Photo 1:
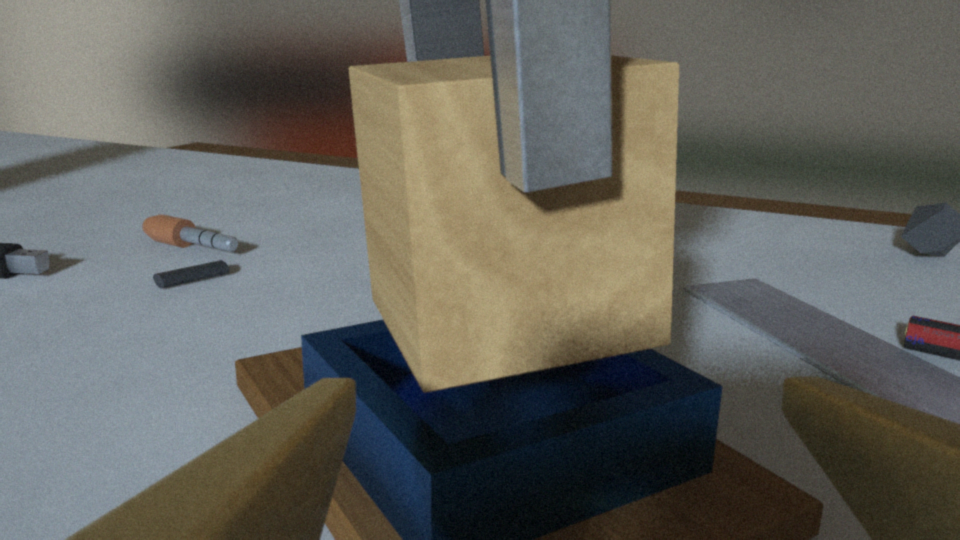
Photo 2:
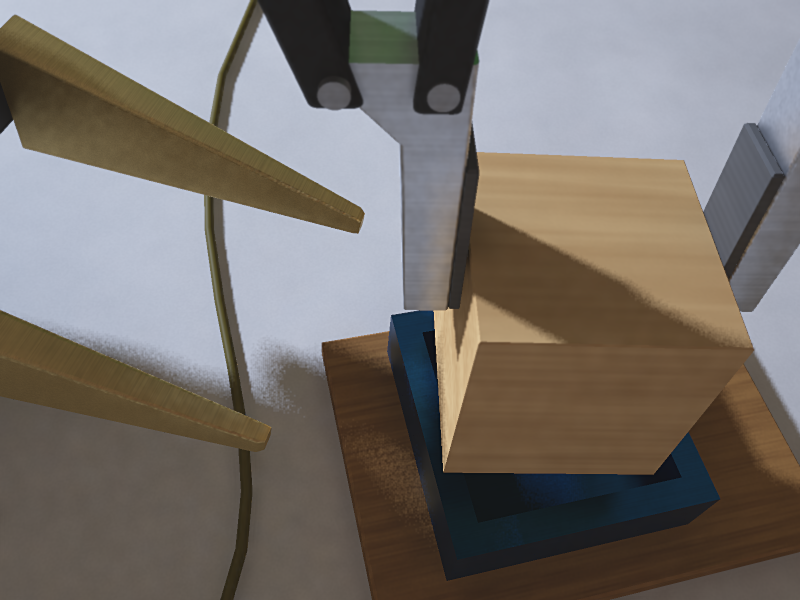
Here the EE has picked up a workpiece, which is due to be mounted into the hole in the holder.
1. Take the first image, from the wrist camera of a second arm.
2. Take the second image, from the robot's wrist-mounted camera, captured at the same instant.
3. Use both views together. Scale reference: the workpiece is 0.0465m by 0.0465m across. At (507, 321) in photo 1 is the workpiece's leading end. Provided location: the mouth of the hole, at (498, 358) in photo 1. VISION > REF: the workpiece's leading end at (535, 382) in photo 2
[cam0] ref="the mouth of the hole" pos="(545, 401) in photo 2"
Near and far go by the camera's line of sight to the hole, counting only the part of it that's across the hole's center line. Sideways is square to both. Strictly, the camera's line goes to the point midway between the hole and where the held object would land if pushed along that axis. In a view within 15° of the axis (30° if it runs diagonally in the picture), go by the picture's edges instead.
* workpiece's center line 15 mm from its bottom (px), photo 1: (504, 250)
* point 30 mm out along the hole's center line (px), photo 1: (501, 221)
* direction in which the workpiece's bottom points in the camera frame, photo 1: [0.05, 0.94, 0.33]
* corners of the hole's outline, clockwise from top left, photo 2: (422, 332), (601, 301), (681, 477), (477, 522)
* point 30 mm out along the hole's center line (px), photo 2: (577, 340)
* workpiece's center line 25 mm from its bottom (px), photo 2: (560, 320)
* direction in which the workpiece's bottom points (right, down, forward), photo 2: [-0.07, 0.61, 0.79]
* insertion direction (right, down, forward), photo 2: [-0.07, 0.55, 0.83]
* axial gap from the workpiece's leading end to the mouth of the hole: 10.5 mm
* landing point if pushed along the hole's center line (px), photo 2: (525, 401)
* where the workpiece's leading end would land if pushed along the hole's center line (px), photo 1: (506, 368)
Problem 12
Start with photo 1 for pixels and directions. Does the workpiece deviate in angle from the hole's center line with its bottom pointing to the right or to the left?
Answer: right
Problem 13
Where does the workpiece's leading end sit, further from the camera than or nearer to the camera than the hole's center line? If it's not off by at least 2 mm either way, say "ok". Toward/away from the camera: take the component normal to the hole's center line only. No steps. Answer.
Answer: nearer
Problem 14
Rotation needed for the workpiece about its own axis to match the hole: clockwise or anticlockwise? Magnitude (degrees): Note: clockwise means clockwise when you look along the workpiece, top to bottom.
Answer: 12° anticlockwise
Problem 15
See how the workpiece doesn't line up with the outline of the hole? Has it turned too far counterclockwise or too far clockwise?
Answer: clockwise
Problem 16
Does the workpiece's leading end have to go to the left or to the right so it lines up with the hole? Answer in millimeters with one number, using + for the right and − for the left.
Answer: -1.8
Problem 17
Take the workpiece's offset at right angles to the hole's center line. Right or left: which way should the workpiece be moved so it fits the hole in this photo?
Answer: left
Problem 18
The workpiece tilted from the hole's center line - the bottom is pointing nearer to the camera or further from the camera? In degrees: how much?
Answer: 1° further
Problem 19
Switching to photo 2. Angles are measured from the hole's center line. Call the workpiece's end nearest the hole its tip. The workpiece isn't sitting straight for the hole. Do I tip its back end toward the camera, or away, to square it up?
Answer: Toward
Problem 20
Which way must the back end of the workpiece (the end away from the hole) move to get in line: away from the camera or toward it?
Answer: Toward it
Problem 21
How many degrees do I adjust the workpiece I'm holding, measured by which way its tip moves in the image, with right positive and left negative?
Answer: -2°
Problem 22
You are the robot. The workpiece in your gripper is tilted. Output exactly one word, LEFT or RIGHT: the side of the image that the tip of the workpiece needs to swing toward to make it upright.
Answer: LEFT
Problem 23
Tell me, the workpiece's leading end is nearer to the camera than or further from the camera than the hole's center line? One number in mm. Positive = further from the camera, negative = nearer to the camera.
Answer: -2.6
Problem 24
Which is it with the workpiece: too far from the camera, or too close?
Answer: Too close to the camera, 2.6 mm.
